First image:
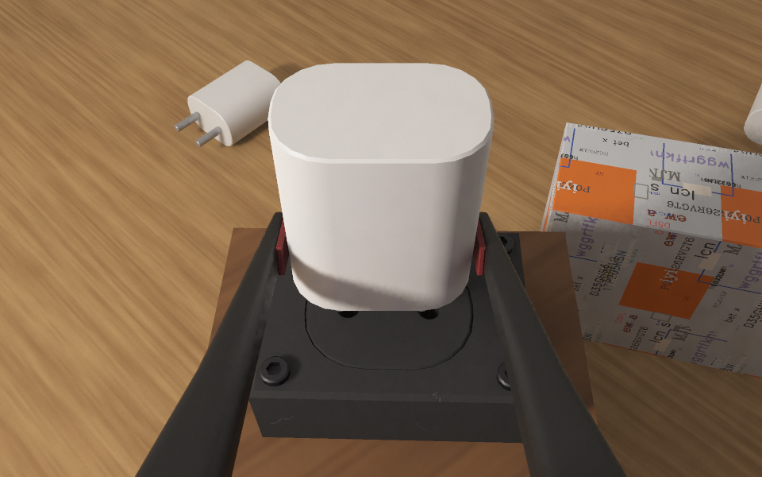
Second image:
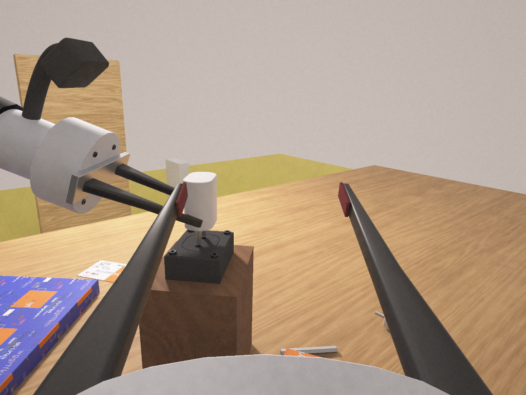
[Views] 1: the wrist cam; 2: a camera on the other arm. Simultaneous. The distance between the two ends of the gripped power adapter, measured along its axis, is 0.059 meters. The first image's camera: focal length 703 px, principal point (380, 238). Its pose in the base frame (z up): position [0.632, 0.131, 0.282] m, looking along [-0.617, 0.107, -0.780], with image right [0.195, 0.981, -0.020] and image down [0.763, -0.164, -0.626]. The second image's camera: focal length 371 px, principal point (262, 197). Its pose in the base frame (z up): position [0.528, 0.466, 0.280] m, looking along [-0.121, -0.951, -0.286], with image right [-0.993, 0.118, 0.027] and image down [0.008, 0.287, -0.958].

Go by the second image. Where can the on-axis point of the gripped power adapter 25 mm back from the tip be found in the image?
(201, 214)
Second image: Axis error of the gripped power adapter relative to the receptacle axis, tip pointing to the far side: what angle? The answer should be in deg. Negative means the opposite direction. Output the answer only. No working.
1.2
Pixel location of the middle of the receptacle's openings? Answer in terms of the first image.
(388, 308)
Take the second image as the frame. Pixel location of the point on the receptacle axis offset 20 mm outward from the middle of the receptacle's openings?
(200, 221)
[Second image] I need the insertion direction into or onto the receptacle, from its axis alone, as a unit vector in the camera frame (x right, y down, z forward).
[-0.03, 0.96, 0.29]
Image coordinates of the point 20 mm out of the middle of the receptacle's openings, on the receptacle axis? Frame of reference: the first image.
(387, 257)
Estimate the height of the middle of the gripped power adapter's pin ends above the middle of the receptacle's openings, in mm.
2 mm
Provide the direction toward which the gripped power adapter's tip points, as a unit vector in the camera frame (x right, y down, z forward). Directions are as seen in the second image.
[-0.03, 0.95, 0.31]
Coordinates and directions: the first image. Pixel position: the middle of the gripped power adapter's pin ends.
(380, 304)
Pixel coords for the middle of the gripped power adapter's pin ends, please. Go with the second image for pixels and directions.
(201, 239)
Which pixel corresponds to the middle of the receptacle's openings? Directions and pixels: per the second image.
(201, 242)
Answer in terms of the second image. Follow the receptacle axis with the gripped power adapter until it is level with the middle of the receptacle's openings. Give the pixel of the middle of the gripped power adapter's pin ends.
(201, 241)
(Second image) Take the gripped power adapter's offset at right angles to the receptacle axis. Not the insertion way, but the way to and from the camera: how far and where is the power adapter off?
2 mm too far from the camera
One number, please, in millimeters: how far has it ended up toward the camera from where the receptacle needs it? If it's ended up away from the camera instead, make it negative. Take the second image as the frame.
-2 mm
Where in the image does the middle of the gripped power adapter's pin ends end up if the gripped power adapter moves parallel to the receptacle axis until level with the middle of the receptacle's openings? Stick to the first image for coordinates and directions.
(381, 308)
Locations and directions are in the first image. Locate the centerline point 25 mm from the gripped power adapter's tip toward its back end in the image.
(380, 237)
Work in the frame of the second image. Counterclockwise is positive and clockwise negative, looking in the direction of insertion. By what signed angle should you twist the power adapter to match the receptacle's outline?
-1.8°
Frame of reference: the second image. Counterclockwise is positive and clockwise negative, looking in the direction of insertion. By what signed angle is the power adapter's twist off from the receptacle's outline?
+1.8°
